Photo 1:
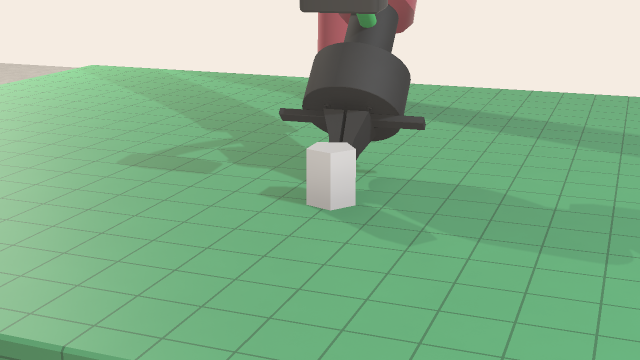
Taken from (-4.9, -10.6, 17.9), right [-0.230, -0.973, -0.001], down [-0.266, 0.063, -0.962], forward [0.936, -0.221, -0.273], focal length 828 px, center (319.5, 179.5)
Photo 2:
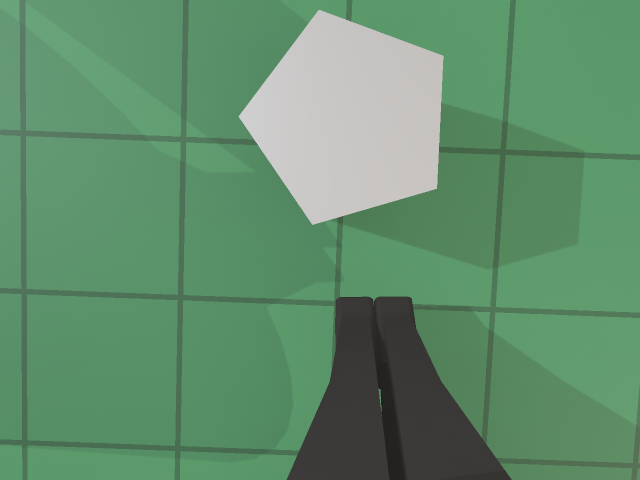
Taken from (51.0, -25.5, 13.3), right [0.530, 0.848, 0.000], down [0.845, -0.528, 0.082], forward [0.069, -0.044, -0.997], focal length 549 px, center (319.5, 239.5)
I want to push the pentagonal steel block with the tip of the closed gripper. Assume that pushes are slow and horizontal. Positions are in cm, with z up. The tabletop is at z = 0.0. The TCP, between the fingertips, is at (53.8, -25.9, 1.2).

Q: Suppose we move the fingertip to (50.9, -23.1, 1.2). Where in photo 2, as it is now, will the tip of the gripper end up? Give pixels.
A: (412, 132)

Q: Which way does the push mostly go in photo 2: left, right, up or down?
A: up

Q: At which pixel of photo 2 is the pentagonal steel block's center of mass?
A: (344, 133)

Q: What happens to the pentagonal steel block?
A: It slides, and turns counterclockwise by about 35° (seen from above).

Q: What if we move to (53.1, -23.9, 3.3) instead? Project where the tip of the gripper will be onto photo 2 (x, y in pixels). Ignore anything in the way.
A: (451, 246)
